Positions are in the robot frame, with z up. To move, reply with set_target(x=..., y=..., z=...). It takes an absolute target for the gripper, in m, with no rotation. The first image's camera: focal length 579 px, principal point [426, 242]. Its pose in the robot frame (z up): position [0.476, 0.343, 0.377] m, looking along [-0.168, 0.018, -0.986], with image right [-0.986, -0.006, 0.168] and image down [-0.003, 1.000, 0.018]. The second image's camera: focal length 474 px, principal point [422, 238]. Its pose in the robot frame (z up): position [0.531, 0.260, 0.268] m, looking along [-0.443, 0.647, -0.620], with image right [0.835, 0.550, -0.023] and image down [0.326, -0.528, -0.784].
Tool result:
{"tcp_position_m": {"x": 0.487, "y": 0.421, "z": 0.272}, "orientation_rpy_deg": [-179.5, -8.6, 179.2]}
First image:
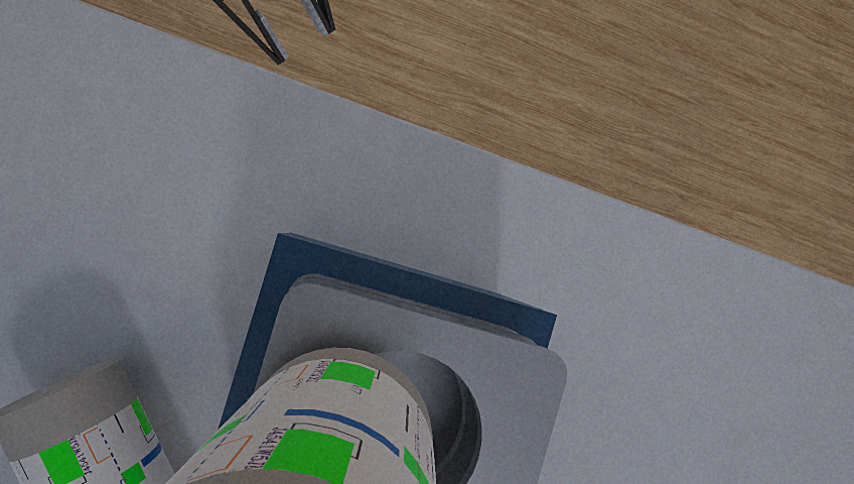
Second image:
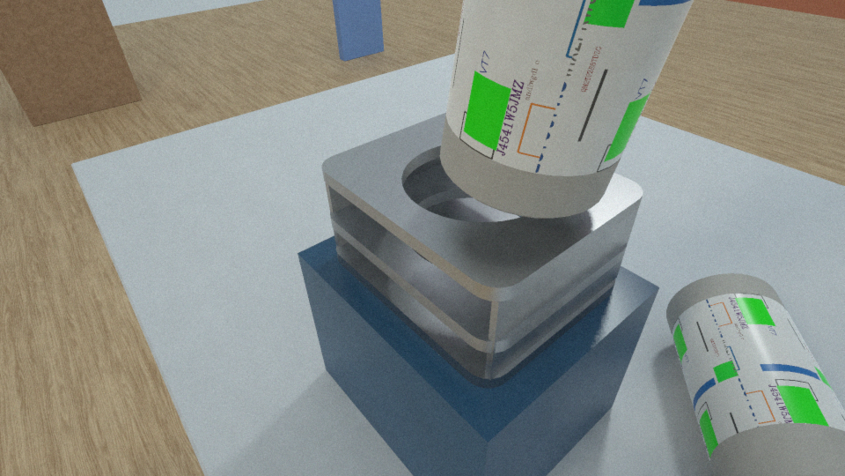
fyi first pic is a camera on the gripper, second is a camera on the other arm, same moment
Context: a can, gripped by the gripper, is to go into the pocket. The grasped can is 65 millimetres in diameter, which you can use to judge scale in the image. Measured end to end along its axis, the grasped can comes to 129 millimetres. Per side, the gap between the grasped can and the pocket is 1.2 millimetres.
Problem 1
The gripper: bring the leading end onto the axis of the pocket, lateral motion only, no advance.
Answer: set_target(x=0.465, y=0.427, z=0.272)
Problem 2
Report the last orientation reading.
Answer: [-179.5, -8.6, 179.2]
